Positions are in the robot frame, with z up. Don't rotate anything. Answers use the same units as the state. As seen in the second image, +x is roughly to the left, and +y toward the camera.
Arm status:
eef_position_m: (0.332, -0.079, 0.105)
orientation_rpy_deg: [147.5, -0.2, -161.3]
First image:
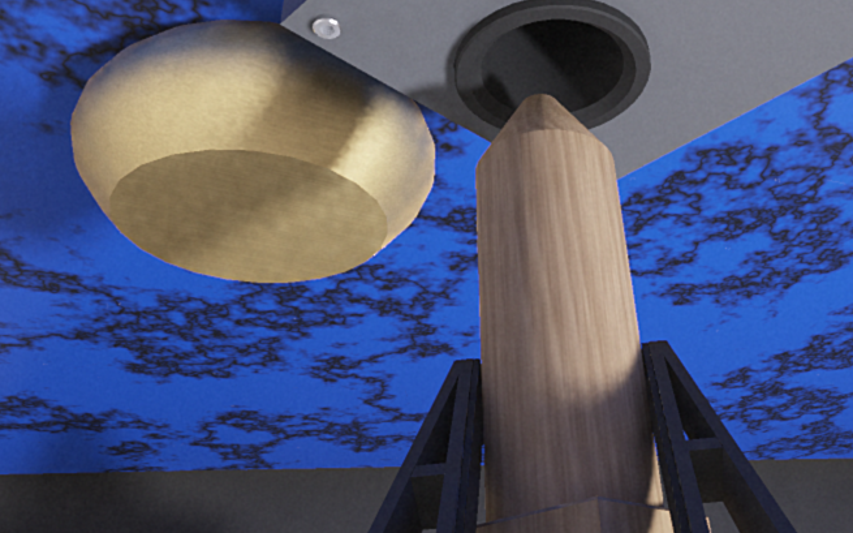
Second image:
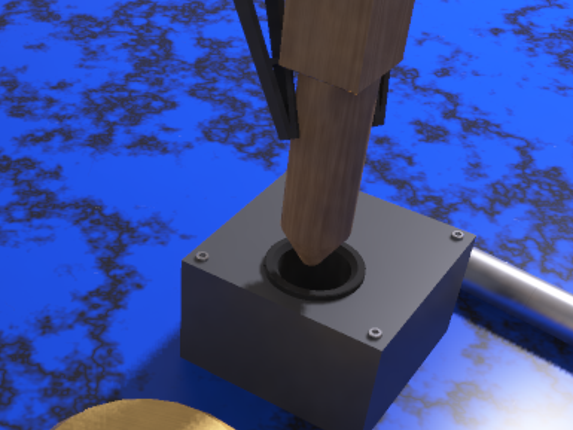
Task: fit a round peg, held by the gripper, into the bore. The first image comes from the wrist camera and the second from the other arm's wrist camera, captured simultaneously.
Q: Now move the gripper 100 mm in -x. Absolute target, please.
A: (0.232, -0.079, 0.105)
